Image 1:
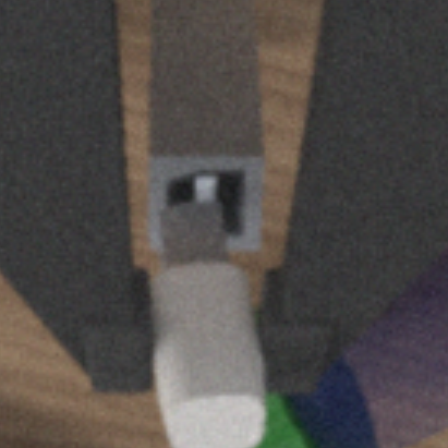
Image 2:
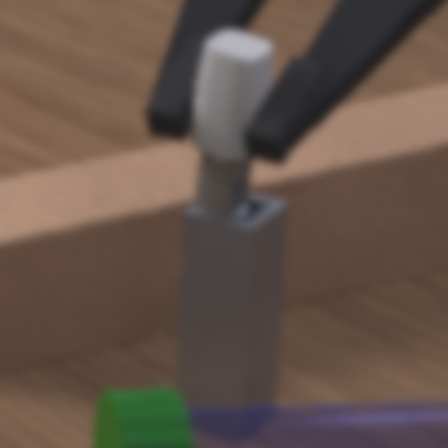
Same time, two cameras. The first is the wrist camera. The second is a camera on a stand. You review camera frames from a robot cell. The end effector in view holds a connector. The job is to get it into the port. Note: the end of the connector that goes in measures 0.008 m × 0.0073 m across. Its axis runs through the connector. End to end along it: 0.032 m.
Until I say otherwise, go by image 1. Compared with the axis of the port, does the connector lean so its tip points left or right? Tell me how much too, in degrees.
Left, 5 degrees
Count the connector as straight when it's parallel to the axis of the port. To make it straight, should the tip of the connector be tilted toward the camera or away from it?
The tip should be tilted 2° away from the camera.
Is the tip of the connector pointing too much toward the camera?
Yes
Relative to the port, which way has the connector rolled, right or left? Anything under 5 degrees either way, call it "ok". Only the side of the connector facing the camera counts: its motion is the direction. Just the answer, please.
ok
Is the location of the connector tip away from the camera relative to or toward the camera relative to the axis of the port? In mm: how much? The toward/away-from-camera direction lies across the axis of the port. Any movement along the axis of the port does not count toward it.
Away, 2.9 mm
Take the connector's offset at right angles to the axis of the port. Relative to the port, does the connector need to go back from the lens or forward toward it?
Forward toward the lens, 2.9 mm.
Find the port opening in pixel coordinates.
[205, 204]
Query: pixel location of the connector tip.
[188, 226]
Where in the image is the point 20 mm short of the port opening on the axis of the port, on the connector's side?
[207, 321]
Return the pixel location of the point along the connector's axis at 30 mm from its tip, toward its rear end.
[215, 413]
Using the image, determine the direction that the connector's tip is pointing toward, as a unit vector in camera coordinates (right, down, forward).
[-0.09, -0.77, 0.63]
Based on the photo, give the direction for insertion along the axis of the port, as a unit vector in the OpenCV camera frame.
[0.00, -0.76, 0.65]
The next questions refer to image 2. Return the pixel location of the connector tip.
[218, 207]
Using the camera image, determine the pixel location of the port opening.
[236, 207]
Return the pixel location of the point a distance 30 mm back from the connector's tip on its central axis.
[238, 54]
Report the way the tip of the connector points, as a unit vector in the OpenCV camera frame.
[-0.04, 0.91, 0.41]
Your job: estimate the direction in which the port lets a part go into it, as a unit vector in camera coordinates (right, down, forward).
[0.01, 0.94, 0.34]
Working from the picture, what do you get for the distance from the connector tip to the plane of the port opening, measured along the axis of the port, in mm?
0.6 mm
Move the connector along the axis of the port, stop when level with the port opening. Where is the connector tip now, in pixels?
[218, 209]
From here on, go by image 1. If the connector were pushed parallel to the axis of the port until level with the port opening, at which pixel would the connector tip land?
[188, 223]
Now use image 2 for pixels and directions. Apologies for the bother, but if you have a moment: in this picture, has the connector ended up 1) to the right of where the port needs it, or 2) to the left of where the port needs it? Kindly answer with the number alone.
2
